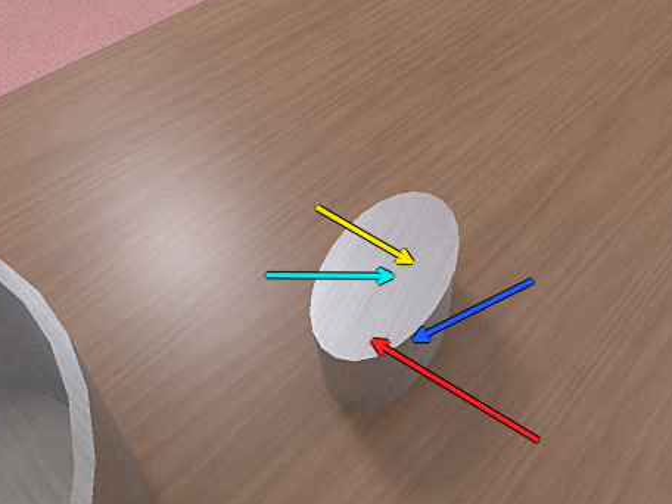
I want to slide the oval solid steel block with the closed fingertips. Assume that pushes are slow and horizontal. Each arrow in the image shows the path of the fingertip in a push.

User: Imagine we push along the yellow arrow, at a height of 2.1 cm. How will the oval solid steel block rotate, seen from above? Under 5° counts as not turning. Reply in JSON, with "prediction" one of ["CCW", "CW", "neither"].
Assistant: {"prediction": "CW"}

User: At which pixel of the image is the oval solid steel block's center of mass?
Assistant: (388, 298)

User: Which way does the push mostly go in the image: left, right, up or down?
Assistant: right

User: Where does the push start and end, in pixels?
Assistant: From (317, 207) to (410, 261)
